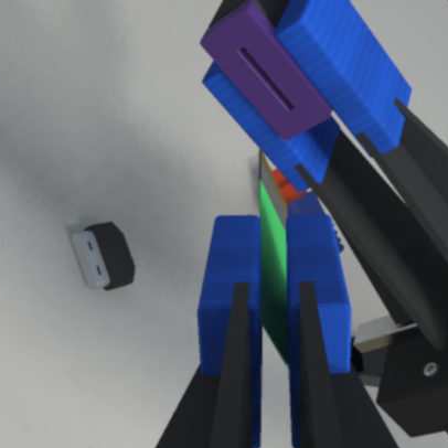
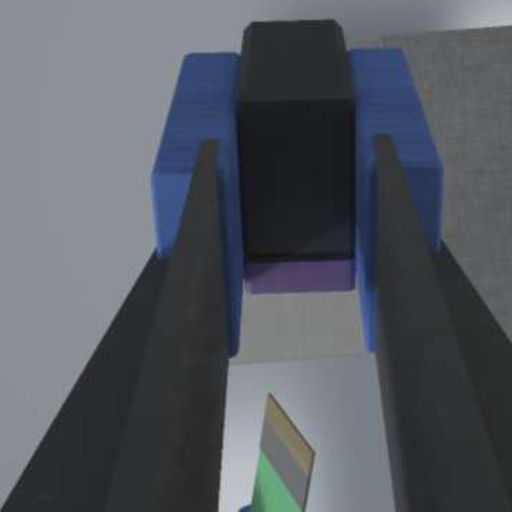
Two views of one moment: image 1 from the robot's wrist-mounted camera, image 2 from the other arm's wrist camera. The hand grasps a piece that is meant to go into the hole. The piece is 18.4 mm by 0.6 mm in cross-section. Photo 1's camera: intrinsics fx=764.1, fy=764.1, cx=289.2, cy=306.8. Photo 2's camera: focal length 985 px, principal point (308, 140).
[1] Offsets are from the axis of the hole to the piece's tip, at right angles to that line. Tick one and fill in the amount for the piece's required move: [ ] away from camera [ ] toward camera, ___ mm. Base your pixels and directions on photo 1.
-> Toward camera, 3.7 mm

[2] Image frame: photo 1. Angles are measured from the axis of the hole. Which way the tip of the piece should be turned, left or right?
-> It should be turned to the right.

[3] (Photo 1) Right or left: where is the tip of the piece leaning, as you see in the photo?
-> left

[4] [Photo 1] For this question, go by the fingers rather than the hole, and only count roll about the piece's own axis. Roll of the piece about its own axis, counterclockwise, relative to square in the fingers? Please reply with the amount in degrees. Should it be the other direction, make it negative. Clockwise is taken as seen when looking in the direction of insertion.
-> 18

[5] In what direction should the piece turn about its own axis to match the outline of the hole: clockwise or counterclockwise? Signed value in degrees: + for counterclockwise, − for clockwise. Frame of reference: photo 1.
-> 22

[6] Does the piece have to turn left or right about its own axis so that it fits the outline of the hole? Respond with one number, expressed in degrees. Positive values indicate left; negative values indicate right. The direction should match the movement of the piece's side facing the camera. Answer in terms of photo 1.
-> 22

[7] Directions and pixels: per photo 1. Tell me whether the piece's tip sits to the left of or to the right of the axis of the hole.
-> right

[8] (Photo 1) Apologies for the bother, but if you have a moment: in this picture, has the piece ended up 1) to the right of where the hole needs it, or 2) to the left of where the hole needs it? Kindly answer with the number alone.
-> 1
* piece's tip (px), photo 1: (273, 178)
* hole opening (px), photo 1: (266, 79)
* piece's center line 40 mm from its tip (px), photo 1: (275, 317)
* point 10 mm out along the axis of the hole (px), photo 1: (256, 103)
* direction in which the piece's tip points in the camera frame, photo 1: [-0.02, -0.78, 0.62]
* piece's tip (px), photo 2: (290, 421)
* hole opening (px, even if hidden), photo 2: (298, 235)
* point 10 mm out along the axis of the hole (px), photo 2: (300, 290)
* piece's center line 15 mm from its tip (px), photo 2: (276, 505)
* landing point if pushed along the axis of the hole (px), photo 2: (285, 270)
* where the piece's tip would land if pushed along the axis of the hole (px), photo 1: (299, 107)

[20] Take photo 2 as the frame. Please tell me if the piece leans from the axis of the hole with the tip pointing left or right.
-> right

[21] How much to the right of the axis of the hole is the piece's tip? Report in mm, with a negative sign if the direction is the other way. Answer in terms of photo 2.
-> -2.3
